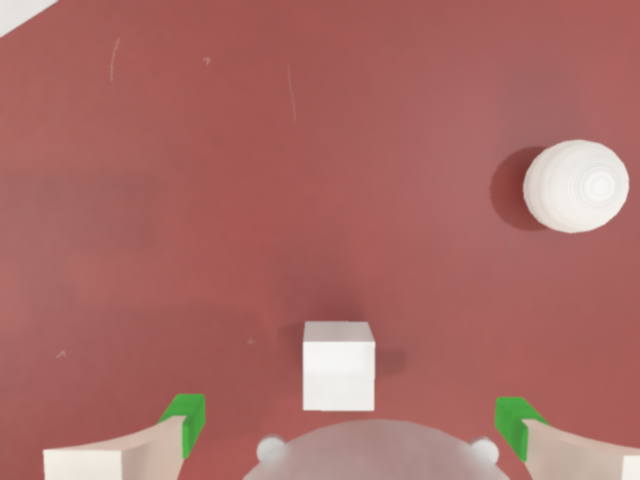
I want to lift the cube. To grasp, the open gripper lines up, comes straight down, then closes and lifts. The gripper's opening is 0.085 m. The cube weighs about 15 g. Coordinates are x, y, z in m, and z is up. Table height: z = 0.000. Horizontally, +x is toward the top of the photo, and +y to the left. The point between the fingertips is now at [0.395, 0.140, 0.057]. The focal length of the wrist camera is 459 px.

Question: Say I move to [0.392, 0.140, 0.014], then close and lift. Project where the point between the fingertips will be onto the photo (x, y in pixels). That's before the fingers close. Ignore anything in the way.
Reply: [342, 367]

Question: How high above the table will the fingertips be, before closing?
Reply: 0.014 m

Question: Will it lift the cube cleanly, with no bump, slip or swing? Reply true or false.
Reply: true

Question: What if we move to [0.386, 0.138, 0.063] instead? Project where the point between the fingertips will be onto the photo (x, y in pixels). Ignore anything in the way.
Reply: [357, 451]

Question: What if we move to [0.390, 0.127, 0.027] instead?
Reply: [381, 384]
